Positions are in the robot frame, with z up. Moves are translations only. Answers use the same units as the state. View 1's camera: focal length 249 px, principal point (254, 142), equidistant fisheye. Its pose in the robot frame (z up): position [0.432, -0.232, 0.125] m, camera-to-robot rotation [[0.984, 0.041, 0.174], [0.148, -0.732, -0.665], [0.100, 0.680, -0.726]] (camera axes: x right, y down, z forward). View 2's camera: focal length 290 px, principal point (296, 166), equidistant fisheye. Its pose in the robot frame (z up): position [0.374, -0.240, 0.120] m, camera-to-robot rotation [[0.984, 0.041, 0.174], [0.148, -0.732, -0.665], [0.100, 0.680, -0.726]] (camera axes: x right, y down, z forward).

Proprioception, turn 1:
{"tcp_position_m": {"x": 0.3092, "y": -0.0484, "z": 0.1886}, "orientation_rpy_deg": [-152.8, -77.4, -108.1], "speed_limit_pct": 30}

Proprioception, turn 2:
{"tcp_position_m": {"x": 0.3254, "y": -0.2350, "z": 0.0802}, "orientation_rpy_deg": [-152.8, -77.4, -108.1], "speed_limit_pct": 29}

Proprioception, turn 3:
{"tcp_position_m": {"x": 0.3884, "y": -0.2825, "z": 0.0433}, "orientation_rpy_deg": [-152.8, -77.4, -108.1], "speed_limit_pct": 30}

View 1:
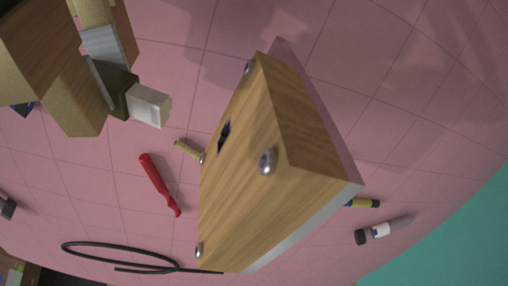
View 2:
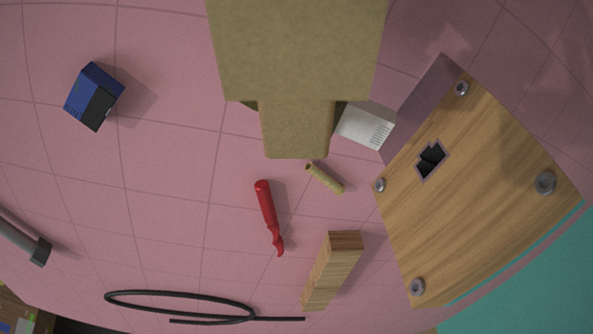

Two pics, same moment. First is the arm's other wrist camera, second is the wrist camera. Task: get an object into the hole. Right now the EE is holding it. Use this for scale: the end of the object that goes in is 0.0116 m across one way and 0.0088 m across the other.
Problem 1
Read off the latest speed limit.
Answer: 30%
